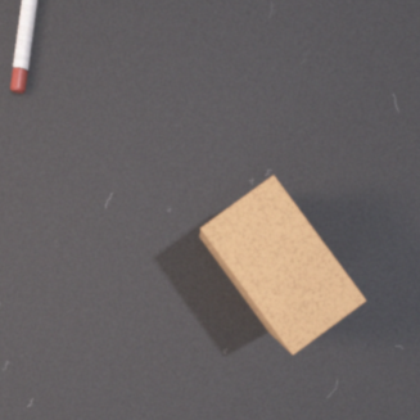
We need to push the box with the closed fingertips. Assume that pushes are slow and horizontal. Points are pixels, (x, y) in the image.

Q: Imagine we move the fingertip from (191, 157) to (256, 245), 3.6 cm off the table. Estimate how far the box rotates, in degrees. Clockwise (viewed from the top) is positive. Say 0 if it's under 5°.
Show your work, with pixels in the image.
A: In the image, it goes mostly down.
The center of mass is at (271, 264).
The push's line passes through the center of mass.
Pushing down, through the center of mass, slides it with almost no turn.
Answer: 0
